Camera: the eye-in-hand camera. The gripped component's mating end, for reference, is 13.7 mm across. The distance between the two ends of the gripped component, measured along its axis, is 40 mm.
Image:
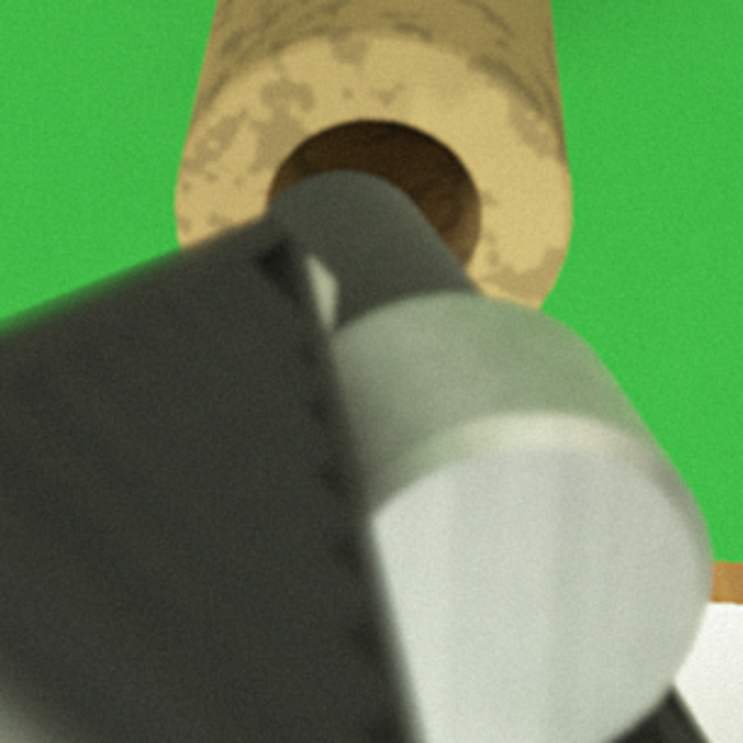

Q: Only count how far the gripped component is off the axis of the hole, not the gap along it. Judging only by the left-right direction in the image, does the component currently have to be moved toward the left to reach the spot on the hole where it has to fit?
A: No

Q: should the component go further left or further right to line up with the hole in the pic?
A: further right

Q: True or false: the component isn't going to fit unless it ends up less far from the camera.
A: False

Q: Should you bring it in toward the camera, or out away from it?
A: Out away from it

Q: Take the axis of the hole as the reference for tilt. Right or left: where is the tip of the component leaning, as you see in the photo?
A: left

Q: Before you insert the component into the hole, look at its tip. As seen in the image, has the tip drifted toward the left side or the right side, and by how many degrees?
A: The left side, 13 degrees

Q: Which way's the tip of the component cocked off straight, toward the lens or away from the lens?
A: Away

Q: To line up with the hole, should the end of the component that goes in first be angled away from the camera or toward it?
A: toward
